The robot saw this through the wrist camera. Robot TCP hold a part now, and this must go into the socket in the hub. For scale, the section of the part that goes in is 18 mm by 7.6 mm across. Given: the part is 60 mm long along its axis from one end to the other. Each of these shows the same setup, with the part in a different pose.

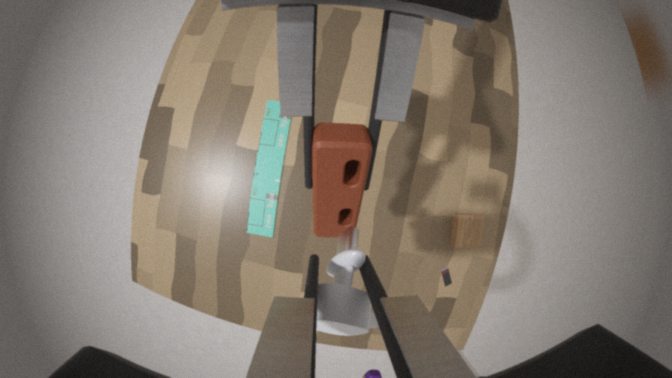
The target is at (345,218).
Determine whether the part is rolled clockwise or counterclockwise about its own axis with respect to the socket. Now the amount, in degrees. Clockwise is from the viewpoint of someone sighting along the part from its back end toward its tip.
clockwise, 23.4°
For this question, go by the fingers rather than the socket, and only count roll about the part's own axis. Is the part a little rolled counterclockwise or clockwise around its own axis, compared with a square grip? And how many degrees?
clockwise, 23.4°
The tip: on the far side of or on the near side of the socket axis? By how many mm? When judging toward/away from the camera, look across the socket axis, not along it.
far side, 1.6 mm

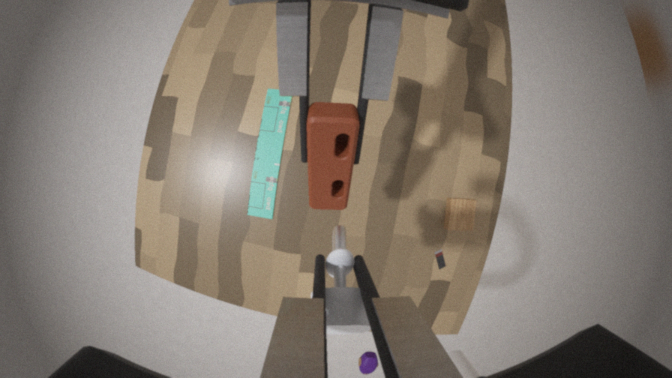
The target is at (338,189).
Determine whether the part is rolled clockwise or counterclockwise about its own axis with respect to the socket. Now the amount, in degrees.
0.0°
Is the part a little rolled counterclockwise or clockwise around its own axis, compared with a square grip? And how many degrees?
0.0°
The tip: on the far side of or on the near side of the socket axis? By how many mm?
0.0 mm

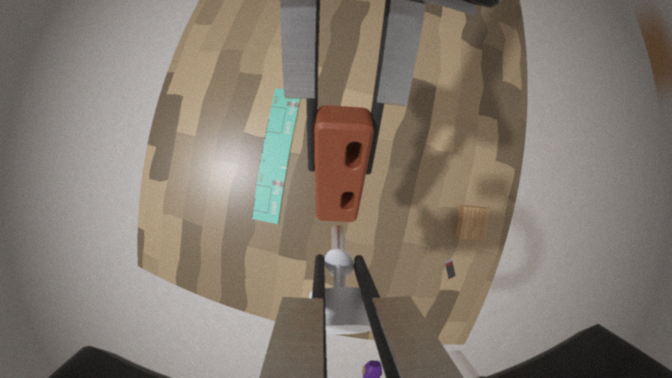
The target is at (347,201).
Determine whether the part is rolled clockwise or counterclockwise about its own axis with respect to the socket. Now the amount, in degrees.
counterclockwise, 9.1°
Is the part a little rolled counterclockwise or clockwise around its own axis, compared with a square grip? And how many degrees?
counterclockwise, 9.7°
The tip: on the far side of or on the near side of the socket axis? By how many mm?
far side, 6.0 mm

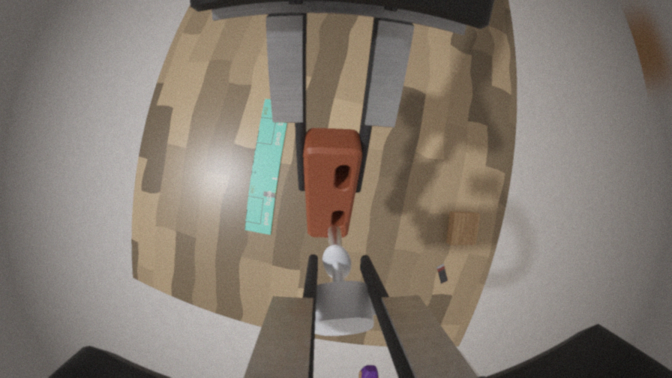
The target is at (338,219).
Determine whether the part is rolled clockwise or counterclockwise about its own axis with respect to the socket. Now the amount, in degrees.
counterclockwise, 9.0°
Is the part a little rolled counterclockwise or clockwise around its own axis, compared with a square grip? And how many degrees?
counterclockwise, 9.1°
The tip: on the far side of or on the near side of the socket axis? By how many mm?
near side, 1.9 mm

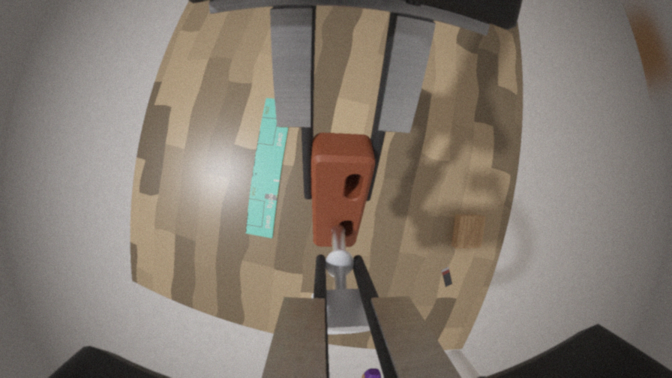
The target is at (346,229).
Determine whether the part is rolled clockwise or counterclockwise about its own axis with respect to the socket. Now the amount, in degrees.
counterclockwise, 3.2°
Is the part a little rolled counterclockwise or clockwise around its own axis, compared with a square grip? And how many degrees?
counterclockwise, 3.2°
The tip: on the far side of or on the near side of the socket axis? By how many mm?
near side, 0.7 mm

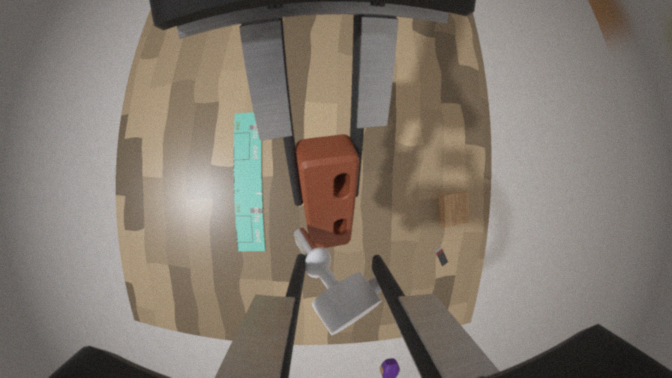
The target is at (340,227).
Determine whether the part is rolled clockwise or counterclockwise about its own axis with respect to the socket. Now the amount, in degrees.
0.0°
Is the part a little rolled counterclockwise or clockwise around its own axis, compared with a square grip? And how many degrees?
counterclockwise, 1.9°
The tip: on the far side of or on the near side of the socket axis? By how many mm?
near side, 6.1 mm

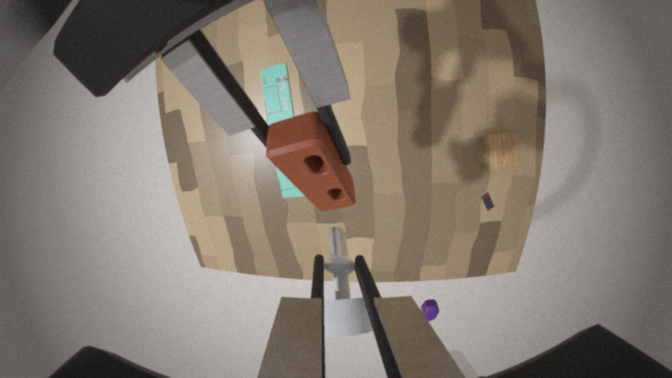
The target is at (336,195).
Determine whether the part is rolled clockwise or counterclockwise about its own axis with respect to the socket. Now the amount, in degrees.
counterclockwise, 1.4°
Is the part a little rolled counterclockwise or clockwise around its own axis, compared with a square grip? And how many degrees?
counterclockwise, 20.4°
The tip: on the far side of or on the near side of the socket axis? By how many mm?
near side, 2.5 mm

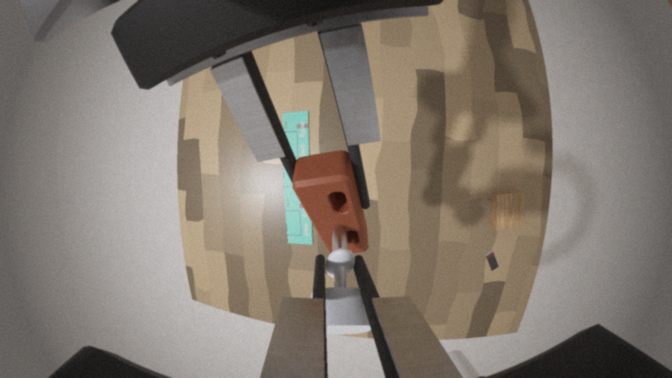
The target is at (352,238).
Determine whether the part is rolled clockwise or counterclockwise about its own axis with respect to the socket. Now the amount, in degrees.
clockwise, 19.1°
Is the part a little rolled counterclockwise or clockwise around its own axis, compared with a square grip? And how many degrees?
clockwise, 3.0°
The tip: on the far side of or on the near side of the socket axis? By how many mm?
near side, 8.3 mm
